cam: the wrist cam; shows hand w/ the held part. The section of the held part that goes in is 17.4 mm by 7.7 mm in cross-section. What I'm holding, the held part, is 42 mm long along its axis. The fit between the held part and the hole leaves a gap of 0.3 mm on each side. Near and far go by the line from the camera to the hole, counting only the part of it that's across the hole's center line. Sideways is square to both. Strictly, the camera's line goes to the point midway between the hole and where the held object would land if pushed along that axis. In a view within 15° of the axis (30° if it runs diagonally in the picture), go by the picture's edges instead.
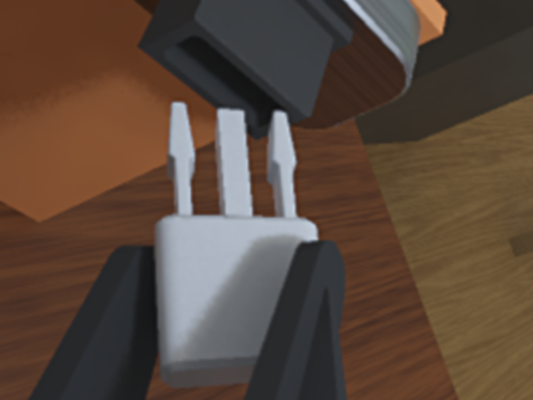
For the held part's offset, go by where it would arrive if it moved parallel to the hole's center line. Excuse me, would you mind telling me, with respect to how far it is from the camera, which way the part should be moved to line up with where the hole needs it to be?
Nearer the camera
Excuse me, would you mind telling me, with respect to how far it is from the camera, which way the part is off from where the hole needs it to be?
Too far from the camera
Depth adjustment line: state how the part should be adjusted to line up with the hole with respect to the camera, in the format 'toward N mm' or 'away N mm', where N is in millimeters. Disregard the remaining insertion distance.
toward 1.4 mm
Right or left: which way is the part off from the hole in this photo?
It's off to the right.
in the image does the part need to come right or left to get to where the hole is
left
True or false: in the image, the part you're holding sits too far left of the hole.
False
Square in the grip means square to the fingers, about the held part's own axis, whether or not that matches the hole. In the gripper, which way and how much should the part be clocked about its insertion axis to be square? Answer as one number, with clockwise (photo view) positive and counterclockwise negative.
-31°
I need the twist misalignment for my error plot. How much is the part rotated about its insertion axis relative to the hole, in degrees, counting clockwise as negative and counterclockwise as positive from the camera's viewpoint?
35°
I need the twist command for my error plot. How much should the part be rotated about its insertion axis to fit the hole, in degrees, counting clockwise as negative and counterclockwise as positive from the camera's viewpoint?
-35°
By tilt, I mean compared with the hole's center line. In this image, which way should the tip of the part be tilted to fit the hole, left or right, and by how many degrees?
Right, 19 degrees
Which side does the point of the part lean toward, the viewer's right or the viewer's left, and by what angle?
The viewer's left, 19°
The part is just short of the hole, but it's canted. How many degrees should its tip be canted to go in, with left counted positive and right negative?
-19°
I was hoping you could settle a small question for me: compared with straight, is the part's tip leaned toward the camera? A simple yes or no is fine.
Yes
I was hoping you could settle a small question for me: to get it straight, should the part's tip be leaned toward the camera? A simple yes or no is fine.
No
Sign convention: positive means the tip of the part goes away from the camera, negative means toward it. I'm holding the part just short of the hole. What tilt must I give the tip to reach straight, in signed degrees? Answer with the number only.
6
